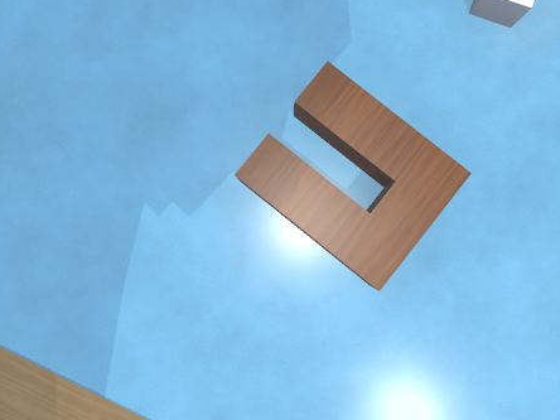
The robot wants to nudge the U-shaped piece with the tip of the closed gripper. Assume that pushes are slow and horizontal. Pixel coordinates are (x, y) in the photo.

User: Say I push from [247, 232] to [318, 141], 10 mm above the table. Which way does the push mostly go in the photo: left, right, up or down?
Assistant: up

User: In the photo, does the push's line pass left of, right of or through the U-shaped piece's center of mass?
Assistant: Left of it

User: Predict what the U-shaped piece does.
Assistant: It slides, and turns clockwise by about 30° (seen from above).
